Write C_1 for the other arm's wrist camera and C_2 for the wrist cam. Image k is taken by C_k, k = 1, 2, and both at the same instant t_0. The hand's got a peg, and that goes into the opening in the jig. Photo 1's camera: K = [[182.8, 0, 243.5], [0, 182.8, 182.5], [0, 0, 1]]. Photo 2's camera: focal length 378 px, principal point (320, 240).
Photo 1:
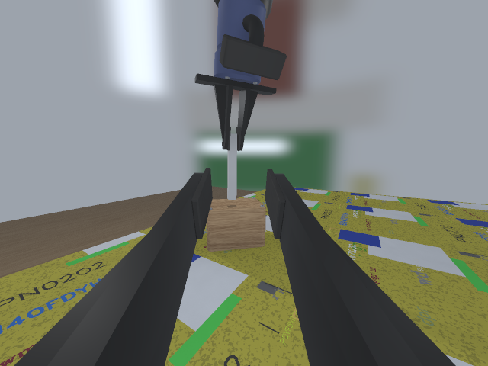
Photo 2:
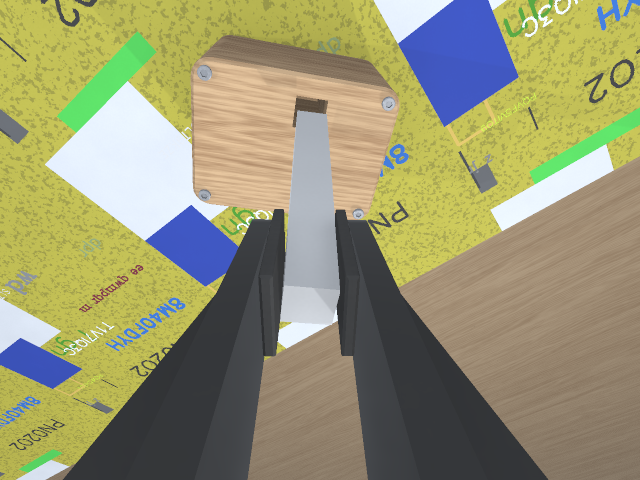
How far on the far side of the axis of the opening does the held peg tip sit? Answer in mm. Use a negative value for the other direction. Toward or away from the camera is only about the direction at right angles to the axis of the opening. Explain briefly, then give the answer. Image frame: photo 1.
Photo 1: tip at (231, 199), opening at (232, 206)
Photo 2: tip at (310, 126), opening at (309, 114)
Let g be the gap along the axis, d the offset away from photo 1's camera, and s the offset to the right in photo 1
s ≈ -0.3 mm
In photo 1 it looks 9.9 mm out along the axis: 0.96 g + 0.27 d = 9.9
In photo 2 it looks 4.4 mm out along the axis: 0.3 g + 0.88 d - 0.36 s = 4.4
Solving: g = 9.9 mm, d = 1.5 mm
Answer: 1.5
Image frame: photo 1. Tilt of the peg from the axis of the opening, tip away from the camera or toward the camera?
Toward
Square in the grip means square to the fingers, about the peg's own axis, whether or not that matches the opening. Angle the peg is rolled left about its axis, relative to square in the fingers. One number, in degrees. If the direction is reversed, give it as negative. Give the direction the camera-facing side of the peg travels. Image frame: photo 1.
7
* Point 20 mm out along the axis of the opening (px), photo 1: (232, 192)
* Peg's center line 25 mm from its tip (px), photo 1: (232, 181)
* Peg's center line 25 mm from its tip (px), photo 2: (310, 157)
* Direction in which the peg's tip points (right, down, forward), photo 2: [-0.02, -0.64, 0.77]
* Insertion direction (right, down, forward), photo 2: [-0.06, -0.59, 0.81]
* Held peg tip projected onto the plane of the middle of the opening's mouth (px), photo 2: (309, 118)
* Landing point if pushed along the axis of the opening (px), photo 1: (231, 206)
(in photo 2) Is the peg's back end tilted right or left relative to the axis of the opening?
Left
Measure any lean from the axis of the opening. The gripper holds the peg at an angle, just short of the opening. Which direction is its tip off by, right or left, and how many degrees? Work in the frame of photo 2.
Right, 3 degrees
